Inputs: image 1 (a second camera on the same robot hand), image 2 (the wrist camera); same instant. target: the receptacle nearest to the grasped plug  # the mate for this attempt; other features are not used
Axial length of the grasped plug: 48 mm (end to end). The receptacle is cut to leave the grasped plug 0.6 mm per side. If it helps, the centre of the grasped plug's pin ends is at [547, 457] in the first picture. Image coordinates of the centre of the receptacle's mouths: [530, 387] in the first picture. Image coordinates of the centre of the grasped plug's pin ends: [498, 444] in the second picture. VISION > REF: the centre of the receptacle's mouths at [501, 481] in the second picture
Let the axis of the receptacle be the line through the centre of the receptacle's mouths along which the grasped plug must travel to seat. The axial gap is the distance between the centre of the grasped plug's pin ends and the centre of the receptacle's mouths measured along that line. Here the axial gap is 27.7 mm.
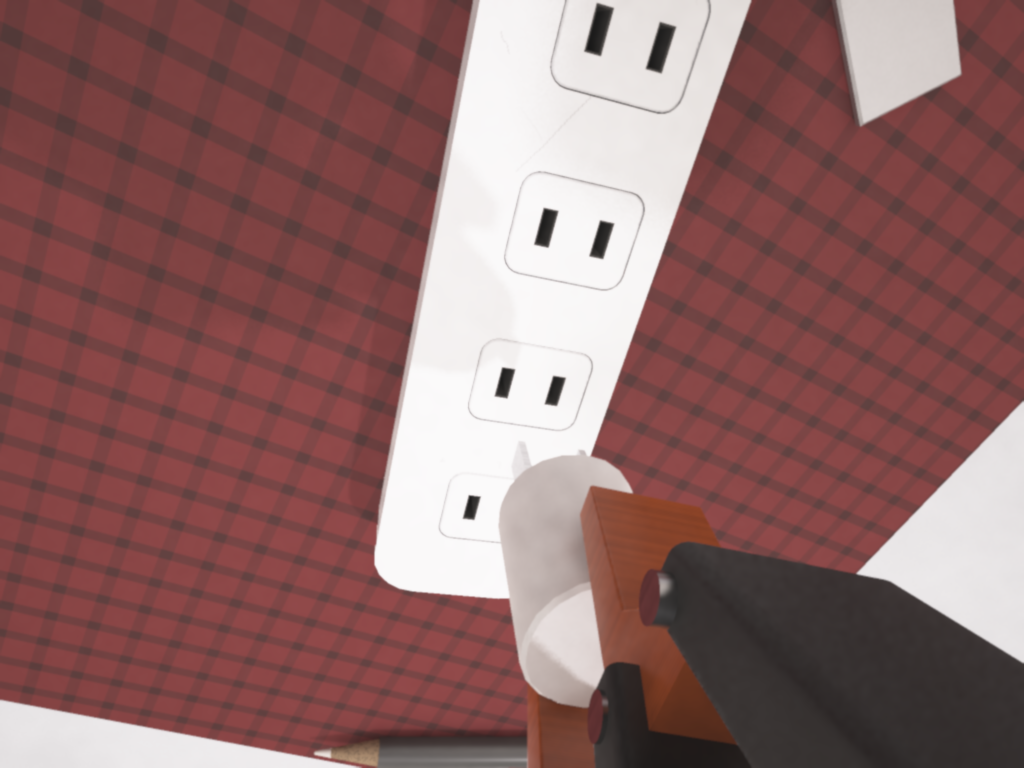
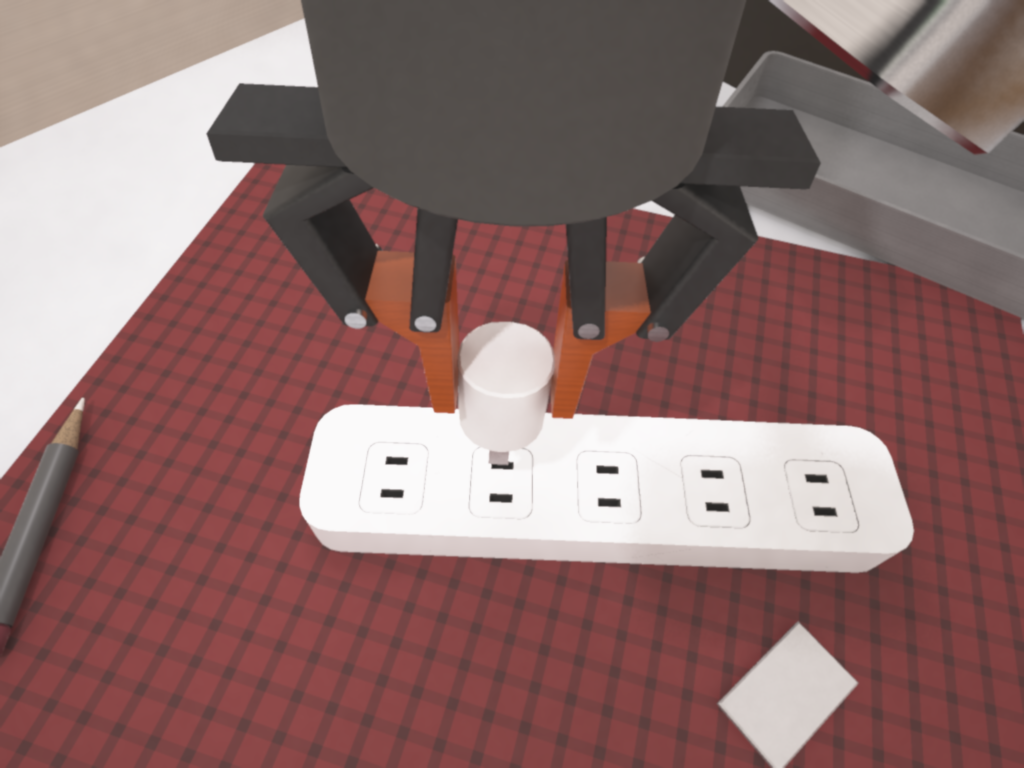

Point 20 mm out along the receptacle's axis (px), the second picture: [502, 455]
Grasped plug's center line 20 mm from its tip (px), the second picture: [501, 412]
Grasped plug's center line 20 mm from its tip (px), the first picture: [567, 519]
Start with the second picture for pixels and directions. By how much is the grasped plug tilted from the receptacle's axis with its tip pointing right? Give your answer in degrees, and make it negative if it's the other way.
-1
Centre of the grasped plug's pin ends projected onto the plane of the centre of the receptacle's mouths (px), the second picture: [497, 481]
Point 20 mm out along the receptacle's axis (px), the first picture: [543, 431]
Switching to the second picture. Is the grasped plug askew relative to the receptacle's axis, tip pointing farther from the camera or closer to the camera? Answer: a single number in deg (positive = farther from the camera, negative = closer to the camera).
0
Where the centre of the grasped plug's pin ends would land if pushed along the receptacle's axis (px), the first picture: [528, 392]
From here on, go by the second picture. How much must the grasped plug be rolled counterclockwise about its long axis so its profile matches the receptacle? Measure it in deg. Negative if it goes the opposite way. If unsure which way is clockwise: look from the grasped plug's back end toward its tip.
0
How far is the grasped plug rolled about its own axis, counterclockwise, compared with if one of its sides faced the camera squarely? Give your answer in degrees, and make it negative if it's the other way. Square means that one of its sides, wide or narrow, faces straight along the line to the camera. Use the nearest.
2
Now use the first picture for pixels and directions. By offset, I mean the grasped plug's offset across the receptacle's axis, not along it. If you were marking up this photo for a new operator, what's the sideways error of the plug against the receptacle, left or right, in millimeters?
Left, 0.7 mm
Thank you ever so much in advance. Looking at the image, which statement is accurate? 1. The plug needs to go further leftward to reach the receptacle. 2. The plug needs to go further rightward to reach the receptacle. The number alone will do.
2
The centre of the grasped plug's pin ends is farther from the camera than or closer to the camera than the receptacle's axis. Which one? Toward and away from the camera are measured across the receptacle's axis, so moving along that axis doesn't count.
Farther
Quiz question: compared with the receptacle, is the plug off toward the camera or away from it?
Away from it
